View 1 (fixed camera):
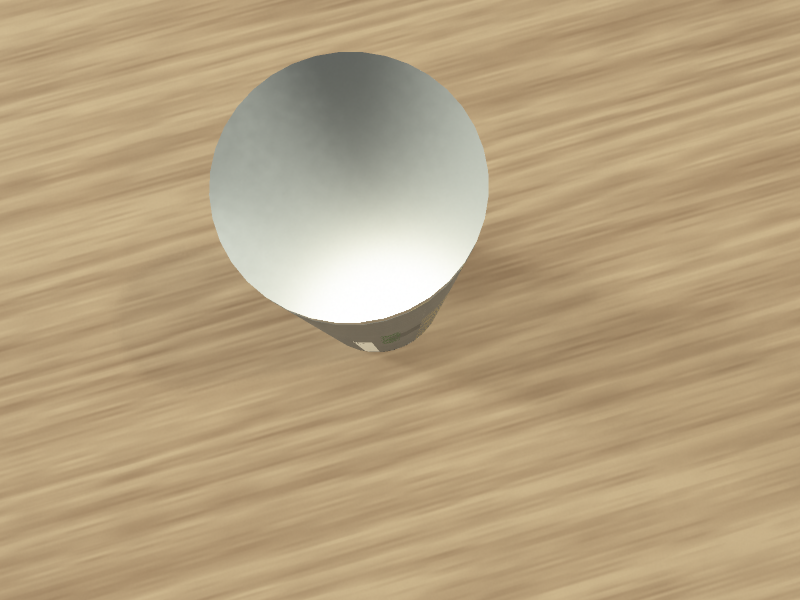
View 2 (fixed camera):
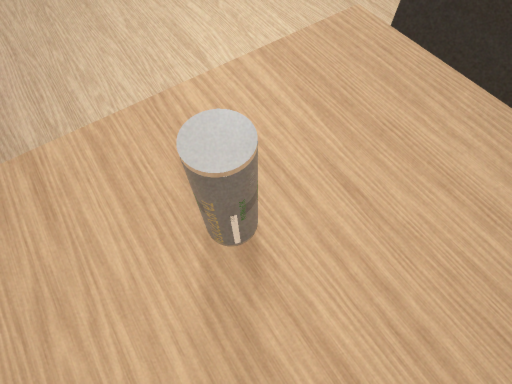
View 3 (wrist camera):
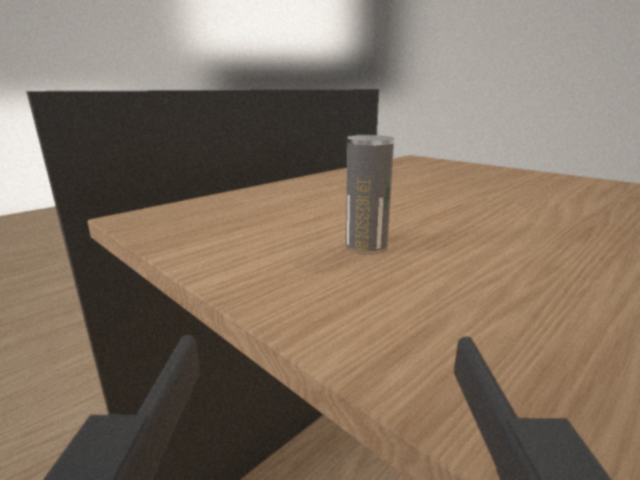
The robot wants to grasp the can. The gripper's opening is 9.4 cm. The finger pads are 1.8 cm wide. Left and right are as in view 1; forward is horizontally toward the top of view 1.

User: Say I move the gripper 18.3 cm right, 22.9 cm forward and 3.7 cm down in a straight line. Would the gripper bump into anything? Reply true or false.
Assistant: false
